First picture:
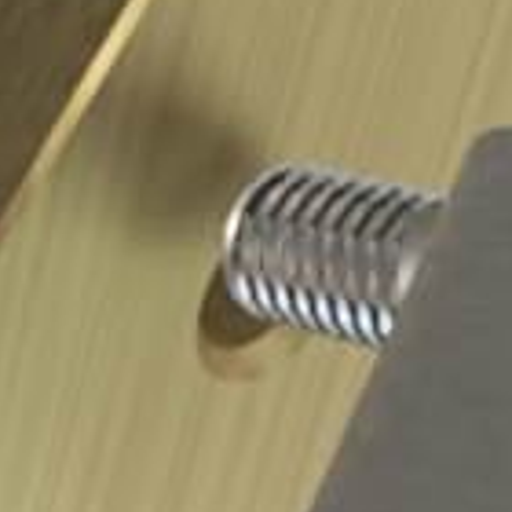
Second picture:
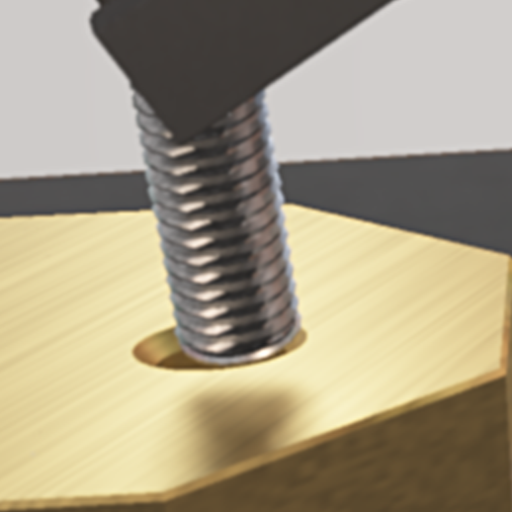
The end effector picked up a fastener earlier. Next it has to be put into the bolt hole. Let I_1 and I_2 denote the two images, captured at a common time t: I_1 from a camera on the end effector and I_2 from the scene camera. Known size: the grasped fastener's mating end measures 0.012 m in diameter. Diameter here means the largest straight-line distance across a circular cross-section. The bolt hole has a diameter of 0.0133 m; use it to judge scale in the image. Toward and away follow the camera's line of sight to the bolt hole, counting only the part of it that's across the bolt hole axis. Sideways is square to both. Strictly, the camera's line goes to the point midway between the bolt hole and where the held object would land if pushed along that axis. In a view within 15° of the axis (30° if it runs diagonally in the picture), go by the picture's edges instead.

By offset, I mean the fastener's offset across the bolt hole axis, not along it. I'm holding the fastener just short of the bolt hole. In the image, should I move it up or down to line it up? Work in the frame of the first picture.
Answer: down

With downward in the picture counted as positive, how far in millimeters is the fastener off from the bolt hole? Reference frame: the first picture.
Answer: -3.0 mm

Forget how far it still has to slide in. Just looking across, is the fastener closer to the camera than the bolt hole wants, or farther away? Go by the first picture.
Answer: closer

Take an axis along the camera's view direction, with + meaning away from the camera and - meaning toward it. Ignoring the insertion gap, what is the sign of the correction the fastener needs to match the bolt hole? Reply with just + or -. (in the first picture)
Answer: +

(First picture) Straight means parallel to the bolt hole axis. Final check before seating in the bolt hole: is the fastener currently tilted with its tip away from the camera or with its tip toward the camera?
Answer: It is tilted with its tip 11° away from the camera.

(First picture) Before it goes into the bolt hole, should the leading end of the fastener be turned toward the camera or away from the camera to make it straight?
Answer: toward

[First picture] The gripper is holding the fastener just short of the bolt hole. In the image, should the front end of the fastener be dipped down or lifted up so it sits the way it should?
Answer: up

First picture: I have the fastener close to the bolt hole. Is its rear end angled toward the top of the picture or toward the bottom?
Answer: Top

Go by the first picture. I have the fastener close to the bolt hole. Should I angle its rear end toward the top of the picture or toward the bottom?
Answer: Bottom
